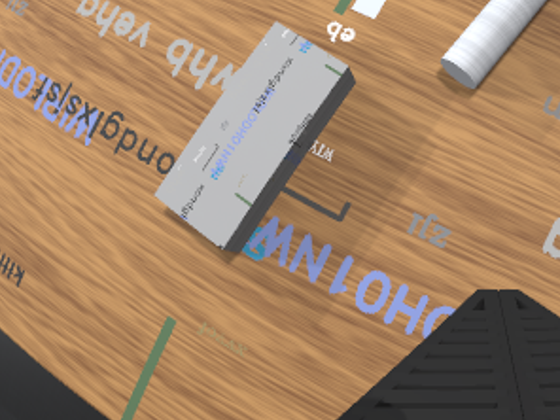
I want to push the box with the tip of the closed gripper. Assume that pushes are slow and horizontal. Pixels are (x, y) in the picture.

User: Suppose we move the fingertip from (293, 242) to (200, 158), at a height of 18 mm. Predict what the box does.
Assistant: It slides, and turns clockwise by about 40° (seen from above).
